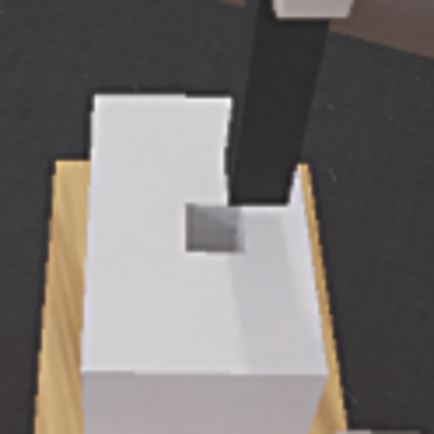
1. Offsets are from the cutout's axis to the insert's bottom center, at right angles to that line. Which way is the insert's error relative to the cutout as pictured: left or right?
Right
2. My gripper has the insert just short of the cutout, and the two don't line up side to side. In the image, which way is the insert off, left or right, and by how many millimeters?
Right, 9 mm
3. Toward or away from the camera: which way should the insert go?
Toward the camera
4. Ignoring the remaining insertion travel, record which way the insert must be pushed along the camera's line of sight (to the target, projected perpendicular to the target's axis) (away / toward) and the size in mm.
Toward, 6 mm
